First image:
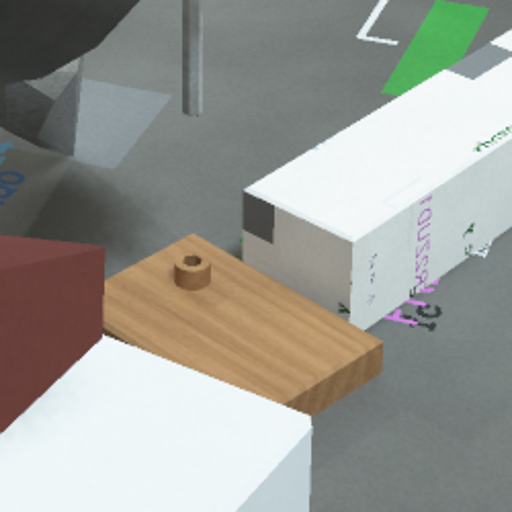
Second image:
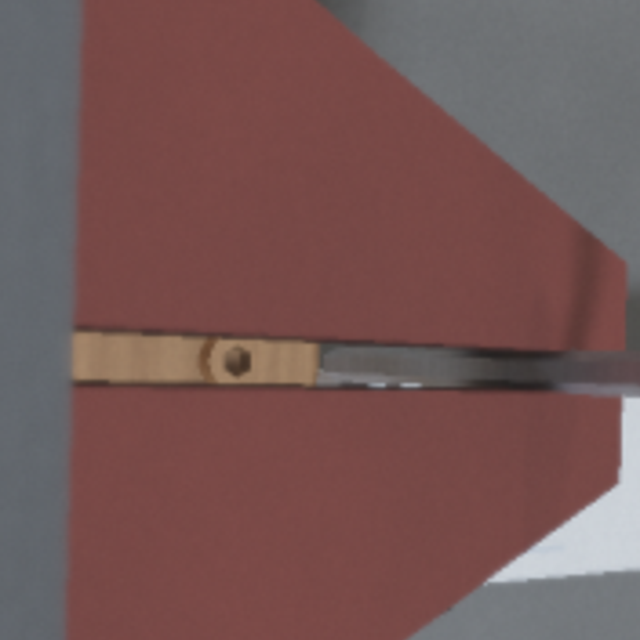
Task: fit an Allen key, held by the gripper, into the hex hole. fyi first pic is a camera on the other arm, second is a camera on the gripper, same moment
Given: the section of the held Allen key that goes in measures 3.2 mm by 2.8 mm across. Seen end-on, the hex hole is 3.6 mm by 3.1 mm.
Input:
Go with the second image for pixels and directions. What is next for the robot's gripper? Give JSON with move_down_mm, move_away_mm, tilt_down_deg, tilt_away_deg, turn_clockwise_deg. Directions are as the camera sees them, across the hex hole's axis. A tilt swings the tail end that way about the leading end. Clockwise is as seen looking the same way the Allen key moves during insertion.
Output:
{"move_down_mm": 0.0, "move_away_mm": -0.1, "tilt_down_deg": 0, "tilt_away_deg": 0, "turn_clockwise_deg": 0}
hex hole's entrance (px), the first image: [192, 260]
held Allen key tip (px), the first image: [192, 112]
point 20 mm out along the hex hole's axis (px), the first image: [192, 158]
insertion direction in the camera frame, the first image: [0.03, 0.88, 0.47]
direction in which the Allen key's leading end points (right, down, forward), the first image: [0.03, 0.88, 0.47]
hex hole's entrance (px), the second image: [237, 361]
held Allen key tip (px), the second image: [336, 364]
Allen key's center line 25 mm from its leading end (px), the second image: [447, 367]
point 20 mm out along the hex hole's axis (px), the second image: [303, 363]
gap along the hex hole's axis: 28.6 mm
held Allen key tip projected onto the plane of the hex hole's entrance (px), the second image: [238, 361]
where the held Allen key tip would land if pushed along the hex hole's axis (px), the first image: [192, 260]
